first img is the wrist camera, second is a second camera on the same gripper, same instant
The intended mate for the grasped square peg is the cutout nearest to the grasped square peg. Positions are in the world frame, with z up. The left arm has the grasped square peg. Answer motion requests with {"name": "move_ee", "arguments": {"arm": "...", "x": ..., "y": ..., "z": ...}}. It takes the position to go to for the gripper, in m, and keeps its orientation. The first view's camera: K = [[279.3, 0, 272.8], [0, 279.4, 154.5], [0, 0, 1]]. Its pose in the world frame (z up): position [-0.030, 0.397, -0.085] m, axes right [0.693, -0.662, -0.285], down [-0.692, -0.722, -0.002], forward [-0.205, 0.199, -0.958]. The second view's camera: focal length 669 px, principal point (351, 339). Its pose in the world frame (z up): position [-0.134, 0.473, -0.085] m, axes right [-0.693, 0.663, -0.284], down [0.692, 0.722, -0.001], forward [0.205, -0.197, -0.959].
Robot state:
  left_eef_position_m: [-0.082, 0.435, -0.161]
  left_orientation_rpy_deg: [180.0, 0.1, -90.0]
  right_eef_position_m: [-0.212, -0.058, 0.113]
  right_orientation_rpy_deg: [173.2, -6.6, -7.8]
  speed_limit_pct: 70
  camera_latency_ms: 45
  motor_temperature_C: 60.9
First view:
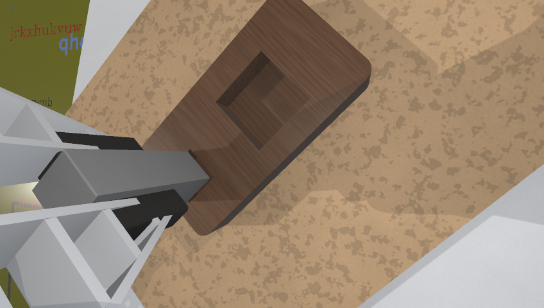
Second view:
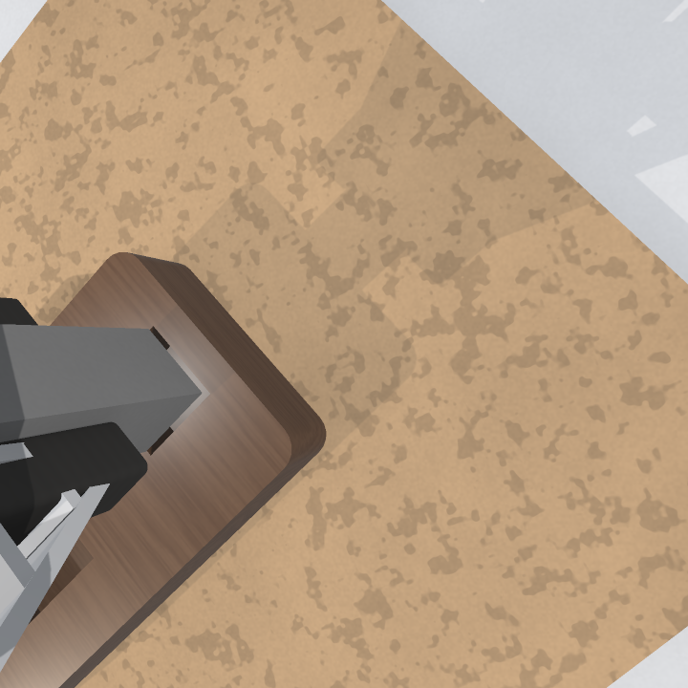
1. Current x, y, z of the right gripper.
[-0.212, -0.058, 0.113]
